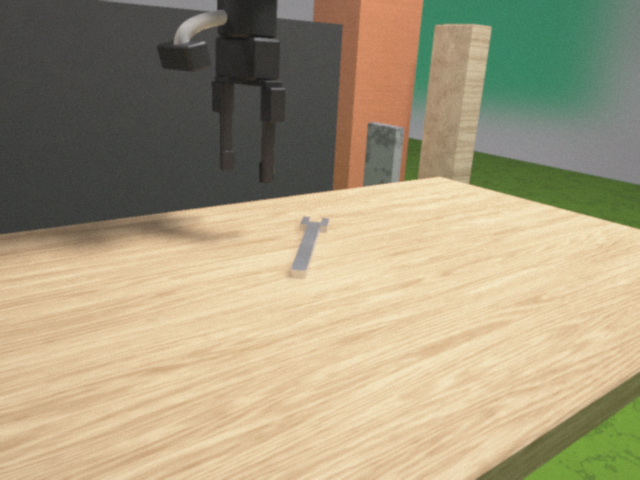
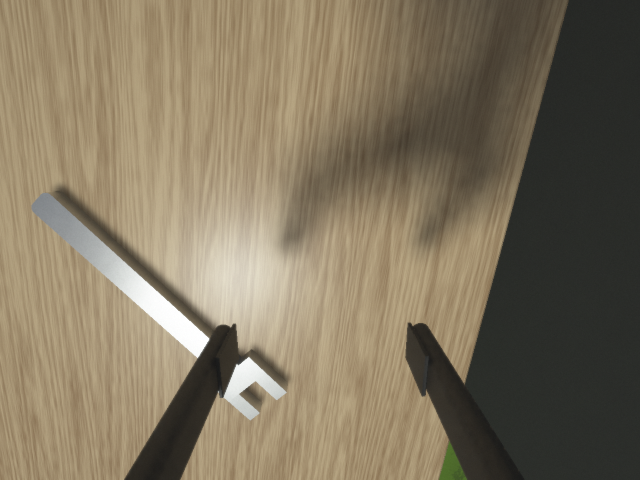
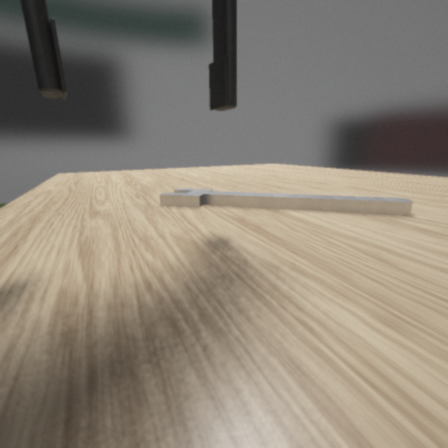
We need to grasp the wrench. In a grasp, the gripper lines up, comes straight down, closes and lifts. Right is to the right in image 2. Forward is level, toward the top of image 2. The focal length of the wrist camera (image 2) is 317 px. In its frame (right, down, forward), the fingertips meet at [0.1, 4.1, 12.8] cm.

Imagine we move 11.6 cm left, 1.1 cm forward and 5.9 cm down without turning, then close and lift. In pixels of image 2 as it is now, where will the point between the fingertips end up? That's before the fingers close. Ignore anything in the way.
[119, 265]

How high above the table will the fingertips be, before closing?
0.4 cm

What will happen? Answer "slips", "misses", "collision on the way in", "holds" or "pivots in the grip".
holds

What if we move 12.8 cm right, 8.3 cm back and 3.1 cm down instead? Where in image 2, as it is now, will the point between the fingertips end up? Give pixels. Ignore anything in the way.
[548, 439]

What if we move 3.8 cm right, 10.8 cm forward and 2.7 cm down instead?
[418, 62]

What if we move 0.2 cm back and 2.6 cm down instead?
[321, 313]

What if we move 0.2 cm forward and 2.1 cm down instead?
[321, 310]

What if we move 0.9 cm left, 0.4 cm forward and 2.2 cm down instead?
[302, 306]

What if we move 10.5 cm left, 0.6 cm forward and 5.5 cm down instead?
[136, 275]

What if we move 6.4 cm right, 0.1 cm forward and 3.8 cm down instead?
[444, 296]
